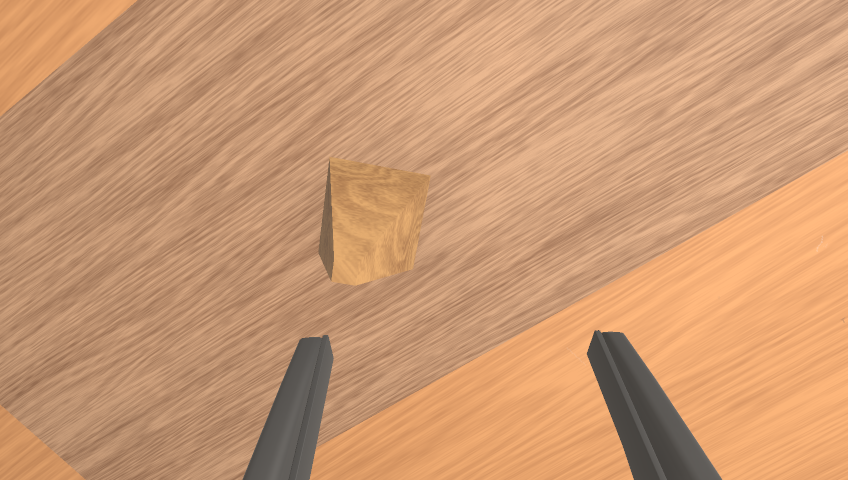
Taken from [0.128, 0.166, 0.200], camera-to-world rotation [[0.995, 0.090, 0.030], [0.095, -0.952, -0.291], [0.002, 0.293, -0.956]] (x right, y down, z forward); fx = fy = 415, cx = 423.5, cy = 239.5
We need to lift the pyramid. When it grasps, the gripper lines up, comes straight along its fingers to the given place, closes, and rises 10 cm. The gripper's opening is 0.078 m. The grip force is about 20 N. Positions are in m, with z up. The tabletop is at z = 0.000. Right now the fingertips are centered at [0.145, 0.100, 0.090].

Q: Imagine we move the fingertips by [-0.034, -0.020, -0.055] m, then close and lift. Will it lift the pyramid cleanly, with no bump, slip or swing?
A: No.

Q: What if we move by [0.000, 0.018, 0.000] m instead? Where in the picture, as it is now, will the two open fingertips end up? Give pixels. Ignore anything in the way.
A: [333, 290] and [603, 285]

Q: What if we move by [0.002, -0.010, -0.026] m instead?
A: [351, 331] and [563, 327]

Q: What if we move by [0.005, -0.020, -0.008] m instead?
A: [348, 386] and [581, 382]
